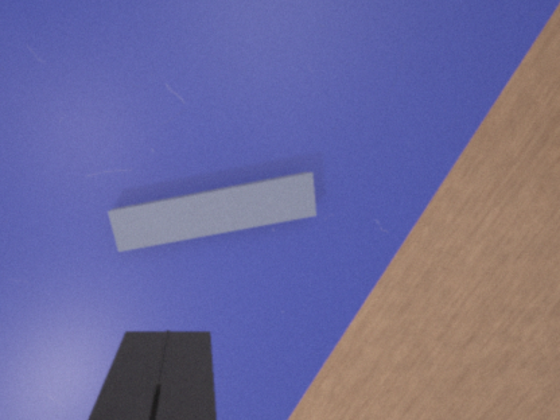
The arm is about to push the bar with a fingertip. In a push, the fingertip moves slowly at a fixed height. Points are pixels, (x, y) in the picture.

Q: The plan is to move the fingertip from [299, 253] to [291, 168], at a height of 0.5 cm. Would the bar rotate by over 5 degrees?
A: Yes.
